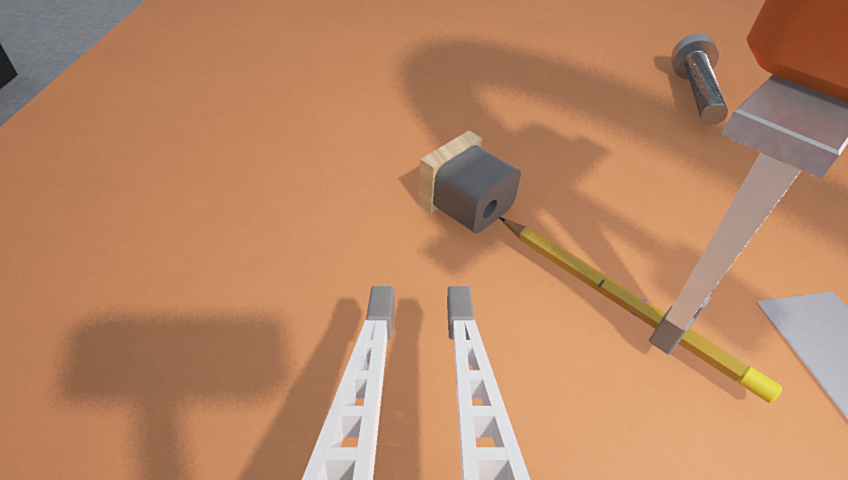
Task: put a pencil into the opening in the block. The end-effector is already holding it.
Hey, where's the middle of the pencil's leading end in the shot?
[499, 217]
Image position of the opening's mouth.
[490, 209]
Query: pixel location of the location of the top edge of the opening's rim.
[496, 200]
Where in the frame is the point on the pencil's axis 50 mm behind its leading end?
[585, 272]
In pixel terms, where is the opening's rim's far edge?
[493, 211]
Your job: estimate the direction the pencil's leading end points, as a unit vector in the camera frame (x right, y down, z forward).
[-0.72, -0.52, 0.45]
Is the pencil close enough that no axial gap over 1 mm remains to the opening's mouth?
No
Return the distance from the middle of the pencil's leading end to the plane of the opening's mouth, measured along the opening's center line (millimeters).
6.6 mm
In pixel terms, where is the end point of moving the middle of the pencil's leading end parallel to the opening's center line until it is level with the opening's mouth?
[488, 210]
